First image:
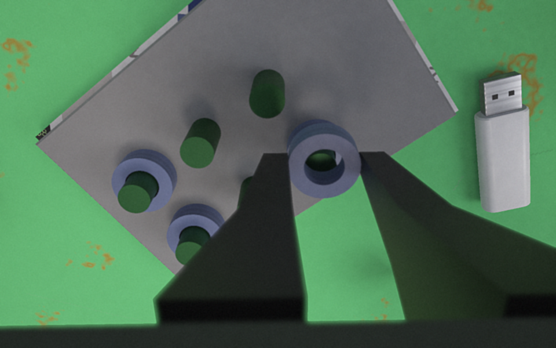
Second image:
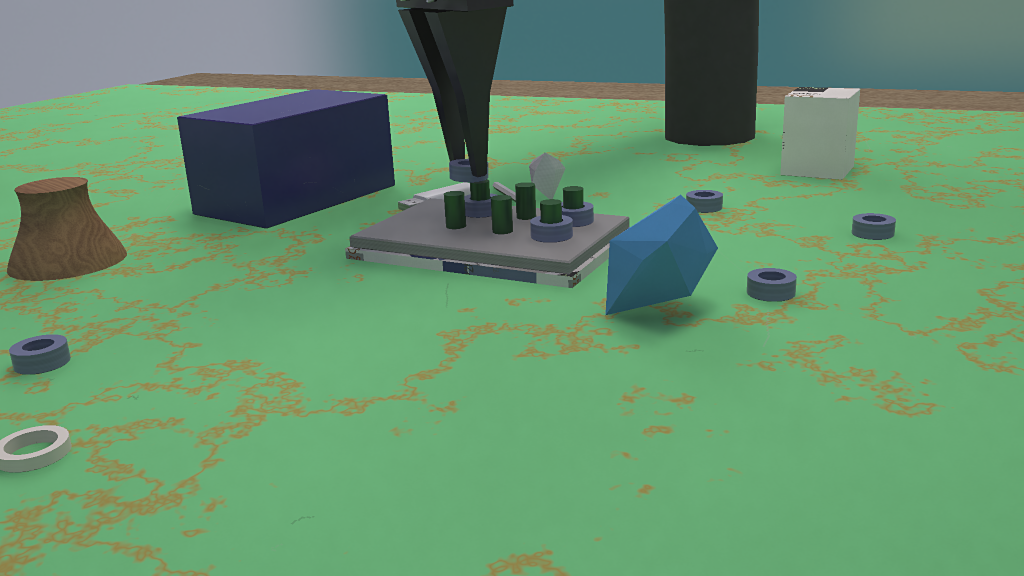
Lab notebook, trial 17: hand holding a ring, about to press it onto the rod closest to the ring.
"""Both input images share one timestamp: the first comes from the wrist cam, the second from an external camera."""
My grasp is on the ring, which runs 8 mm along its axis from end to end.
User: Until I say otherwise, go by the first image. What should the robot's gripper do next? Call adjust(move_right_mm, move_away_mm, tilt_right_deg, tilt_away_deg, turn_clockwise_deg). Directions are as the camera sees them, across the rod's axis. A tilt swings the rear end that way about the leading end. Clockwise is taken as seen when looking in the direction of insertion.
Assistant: adjust(-1.4, 5.7, 1, -2, 0)
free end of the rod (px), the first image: (320, 169)
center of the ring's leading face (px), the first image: (322, 154)
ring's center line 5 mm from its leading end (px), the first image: (323, 162)
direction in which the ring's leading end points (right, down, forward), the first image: [0.02, -0.48, 0.88]
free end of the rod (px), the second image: (479, 181)
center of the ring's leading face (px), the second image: (468, 178)
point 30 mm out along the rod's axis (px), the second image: (476, 123)
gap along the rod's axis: 0.24 cm
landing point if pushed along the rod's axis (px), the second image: (469, 182)
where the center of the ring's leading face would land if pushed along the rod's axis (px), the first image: (321, 151)
